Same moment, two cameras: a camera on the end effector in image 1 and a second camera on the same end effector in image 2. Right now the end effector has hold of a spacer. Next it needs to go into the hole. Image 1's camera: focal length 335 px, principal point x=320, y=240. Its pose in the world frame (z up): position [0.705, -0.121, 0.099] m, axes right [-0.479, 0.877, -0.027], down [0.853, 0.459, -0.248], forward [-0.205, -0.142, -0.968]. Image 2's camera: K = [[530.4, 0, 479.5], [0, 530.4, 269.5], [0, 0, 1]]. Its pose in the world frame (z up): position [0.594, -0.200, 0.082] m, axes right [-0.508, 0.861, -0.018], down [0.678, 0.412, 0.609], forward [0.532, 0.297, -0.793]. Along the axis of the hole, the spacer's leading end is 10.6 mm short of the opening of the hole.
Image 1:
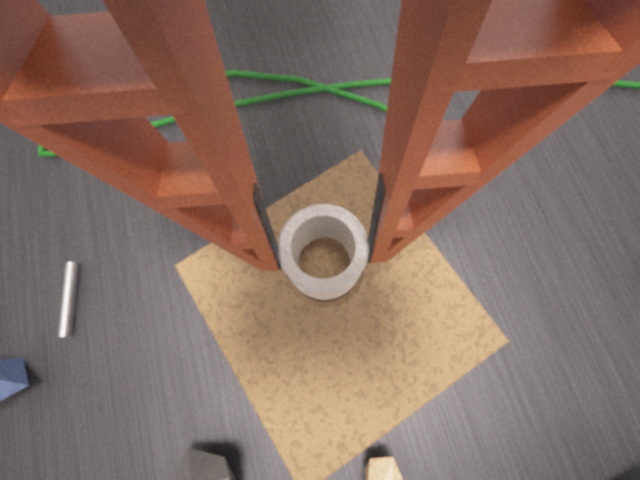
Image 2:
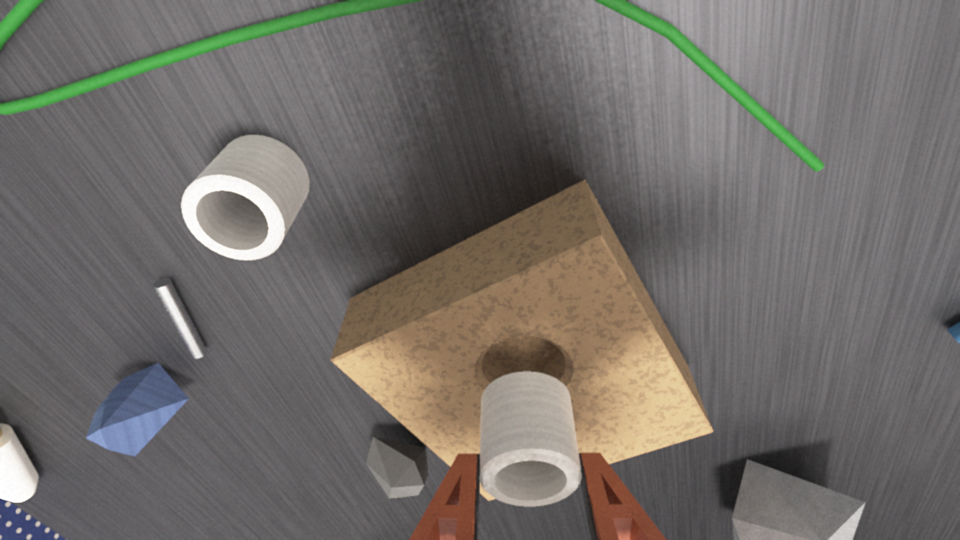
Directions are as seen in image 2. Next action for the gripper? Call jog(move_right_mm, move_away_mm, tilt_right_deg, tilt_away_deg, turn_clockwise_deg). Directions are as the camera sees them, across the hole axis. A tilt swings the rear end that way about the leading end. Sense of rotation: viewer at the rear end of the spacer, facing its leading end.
jog(0.0, -0.1, 0, 0, 0)
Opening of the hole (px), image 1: x=324, y=267
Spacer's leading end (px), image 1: x=324, y=262
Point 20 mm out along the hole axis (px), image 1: x=324, y=256
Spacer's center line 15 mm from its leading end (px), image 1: x=323, y=252
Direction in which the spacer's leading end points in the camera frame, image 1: [0.03, 0.25, 0.97]
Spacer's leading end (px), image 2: x=525, y=401
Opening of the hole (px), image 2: x=523, y=371
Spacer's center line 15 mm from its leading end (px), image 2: x=528, y=450
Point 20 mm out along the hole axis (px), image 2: x=527, y=431
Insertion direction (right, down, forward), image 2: [0.02, -0.61, 0.79]
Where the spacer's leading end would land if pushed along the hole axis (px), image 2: x=523, y=371
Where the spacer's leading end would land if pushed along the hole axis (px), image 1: x=324, y=267

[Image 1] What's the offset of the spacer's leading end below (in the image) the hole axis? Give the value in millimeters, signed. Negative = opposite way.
0.1

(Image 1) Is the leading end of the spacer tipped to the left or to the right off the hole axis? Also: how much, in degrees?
0°
